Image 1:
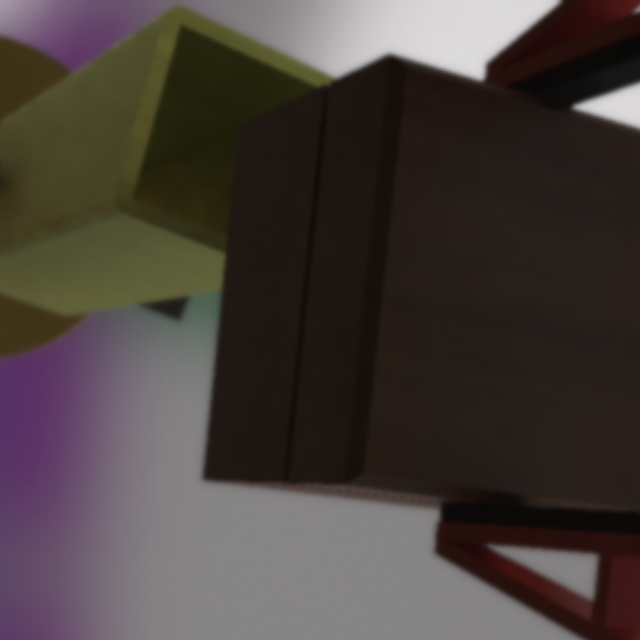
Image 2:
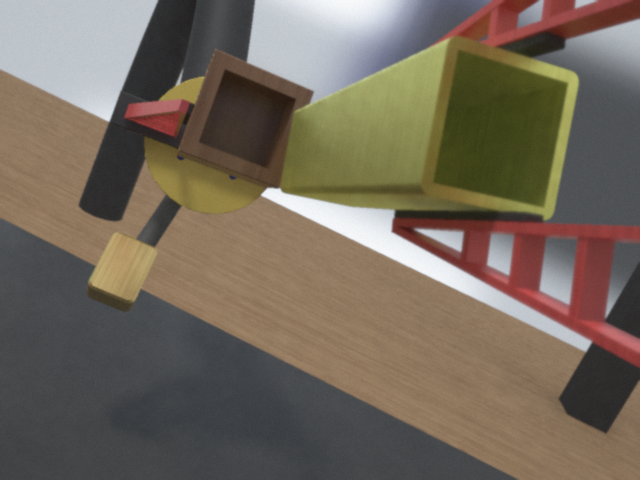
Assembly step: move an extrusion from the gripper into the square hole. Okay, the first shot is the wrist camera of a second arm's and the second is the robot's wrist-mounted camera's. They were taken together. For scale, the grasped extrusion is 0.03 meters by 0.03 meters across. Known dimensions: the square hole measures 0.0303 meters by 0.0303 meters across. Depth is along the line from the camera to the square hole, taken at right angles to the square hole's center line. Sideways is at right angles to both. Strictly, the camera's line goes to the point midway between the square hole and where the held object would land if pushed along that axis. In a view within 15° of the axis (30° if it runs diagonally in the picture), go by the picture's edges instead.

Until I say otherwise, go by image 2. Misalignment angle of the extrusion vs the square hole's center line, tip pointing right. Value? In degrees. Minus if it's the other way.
-3
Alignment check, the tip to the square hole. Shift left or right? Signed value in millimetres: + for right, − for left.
-23.7
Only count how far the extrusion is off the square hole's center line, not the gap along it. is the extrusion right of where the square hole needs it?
yes
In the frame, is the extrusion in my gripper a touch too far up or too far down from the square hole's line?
down
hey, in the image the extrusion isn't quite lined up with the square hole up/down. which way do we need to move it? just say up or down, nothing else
up
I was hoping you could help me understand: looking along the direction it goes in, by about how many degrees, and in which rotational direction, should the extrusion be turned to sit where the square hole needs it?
9° clockwise
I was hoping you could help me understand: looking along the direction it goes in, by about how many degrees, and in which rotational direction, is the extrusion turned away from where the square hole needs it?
9° counterclockwise
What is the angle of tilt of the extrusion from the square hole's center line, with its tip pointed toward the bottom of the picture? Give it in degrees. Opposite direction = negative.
1
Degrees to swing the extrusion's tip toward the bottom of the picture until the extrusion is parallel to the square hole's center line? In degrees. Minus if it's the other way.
-1
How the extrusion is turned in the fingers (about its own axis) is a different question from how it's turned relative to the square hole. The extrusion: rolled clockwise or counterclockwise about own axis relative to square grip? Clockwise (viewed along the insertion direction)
Clockwise
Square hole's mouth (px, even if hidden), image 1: [370, 332]
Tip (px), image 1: [236, 145]
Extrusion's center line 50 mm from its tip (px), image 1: [119, 191]
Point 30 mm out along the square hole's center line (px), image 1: [262, 349]
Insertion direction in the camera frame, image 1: [0.46, 0.05, -0.88]
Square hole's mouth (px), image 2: [248, 120]
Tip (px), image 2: [326, 159]
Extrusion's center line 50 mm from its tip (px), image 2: [381, 150]
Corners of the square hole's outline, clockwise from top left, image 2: [224, 68], [296, 99], [271, 170], [198, 142]
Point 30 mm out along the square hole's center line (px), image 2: [260, 111]
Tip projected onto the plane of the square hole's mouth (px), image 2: [306, 162]
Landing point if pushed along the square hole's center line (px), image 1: [344, 96]
